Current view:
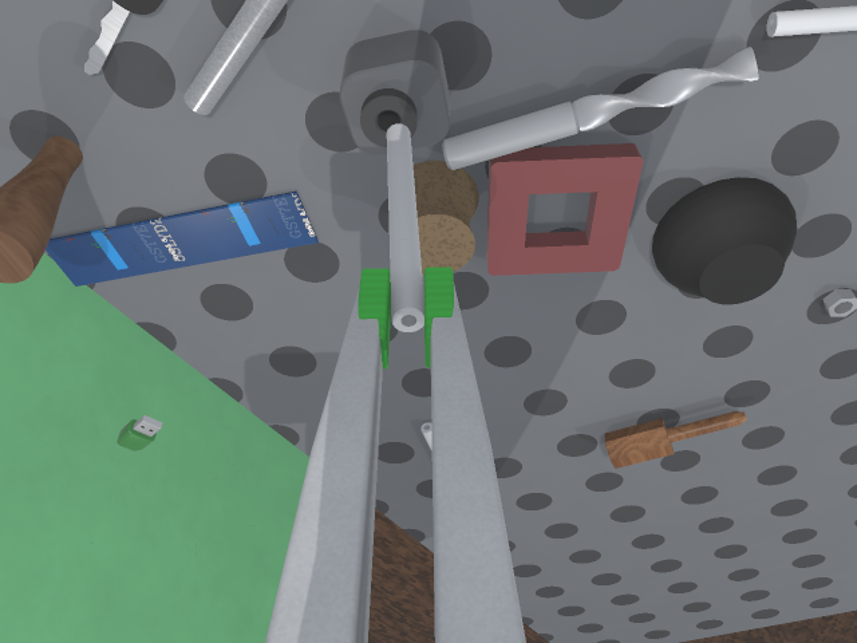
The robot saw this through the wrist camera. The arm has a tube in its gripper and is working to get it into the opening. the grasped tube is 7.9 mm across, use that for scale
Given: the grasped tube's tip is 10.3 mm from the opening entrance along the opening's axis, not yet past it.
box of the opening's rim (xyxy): [377, 111, 400, 132]
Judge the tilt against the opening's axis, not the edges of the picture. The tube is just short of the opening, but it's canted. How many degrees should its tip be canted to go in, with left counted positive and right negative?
-3°
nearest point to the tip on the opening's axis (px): [387, 138]
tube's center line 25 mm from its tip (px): [400, 173]
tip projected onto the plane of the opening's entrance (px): [399, 119]
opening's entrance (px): [388, 122]
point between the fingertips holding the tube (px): [407, 283]
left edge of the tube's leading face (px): [386, 134]
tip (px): [398, 134]
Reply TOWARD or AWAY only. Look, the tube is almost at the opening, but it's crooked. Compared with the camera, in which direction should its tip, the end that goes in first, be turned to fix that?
TOWARD
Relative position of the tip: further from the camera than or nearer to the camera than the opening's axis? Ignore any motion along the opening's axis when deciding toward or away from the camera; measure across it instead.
nearer
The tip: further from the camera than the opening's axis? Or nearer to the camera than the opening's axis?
nearer
